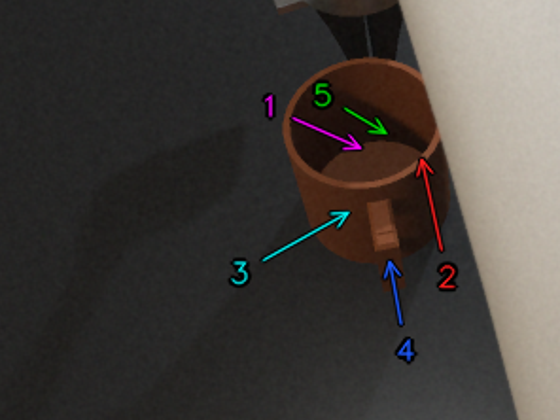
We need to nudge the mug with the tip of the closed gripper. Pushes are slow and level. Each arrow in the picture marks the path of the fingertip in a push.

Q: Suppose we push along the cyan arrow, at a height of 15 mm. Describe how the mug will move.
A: It slides along with almost no turn.
